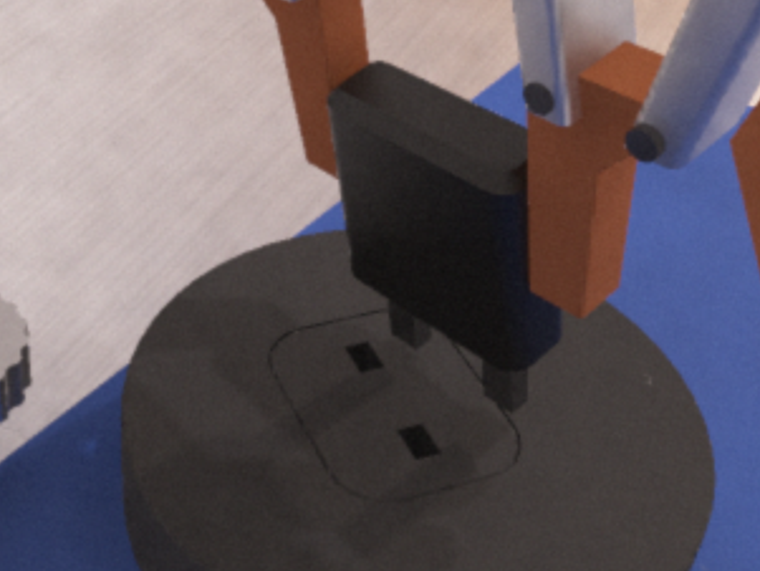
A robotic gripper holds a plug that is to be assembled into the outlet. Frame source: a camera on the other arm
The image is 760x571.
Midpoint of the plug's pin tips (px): [457, 367]
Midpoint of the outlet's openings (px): [390, 397]
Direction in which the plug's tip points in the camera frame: [0.18, 0.73, 0.66]
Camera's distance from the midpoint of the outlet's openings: 22.7 cm
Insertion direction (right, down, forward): [-0.03, 0.79, 0.62]
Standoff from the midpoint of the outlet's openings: 0.5 cm
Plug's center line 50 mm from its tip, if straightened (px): [505, 130]
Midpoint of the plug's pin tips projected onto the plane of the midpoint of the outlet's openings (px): [453, 386]
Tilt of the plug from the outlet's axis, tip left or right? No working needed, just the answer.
Right
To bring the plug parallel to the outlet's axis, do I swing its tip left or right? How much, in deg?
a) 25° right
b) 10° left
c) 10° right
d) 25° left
b
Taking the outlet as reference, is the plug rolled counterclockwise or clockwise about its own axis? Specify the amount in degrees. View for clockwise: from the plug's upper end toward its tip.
Counterclockwise, 20°
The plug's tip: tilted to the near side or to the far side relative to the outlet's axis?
Far side
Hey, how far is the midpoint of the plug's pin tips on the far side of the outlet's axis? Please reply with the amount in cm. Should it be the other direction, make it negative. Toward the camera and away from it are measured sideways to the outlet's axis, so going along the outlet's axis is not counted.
0.6
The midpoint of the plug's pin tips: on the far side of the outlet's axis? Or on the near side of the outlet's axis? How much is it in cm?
Far side, 0.6 cm
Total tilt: 13°
